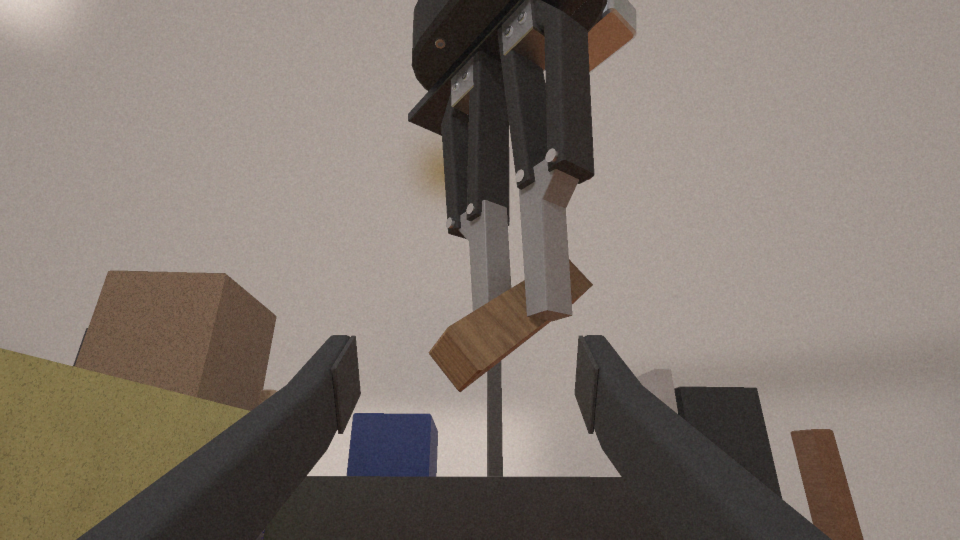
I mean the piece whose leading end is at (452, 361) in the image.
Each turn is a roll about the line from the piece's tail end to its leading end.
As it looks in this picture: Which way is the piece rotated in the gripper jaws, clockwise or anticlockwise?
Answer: anticlockwise
